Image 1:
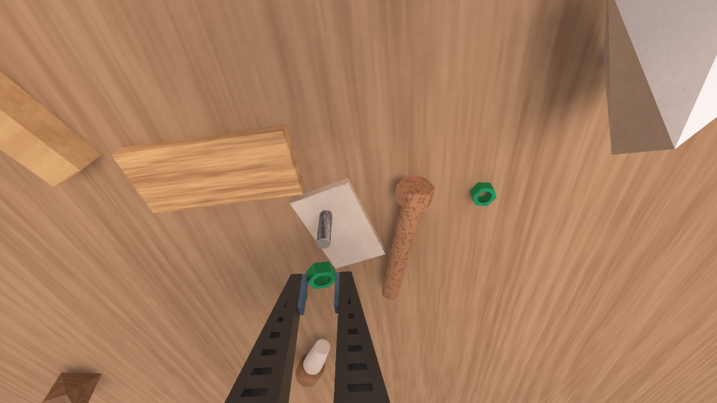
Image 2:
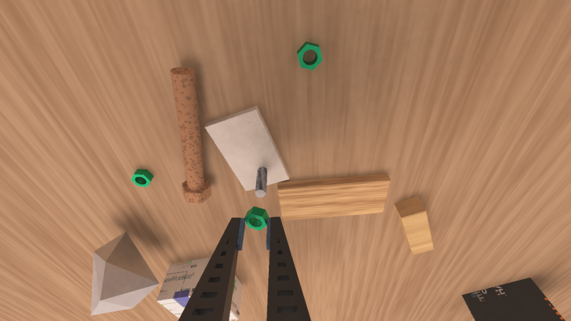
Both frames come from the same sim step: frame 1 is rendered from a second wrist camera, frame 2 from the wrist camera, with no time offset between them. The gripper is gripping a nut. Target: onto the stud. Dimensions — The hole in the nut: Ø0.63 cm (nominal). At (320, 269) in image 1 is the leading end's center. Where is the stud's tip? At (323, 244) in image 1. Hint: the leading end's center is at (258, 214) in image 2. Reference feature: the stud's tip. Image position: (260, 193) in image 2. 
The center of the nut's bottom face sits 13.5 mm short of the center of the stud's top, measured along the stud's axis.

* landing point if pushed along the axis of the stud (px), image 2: (260, 193)
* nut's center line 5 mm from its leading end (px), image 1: (322, 280)
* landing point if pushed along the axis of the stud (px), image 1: (323, 243)
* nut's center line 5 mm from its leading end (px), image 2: (255, 222)
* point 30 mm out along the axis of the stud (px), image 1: (316, 307)
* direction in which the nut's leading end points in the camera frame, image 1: [-0.25, -0.65, 0.72]

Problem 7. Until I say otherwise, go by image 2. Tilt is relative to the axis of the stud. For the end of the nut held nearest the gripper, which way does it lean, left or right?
left

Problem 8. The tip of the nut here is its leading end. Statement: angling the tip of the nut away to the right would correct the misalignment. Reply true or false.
false
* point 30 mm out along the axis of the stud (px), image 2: (255, 244)
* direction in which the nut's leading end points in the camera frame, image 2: [0.20, -0.54, 0.82]
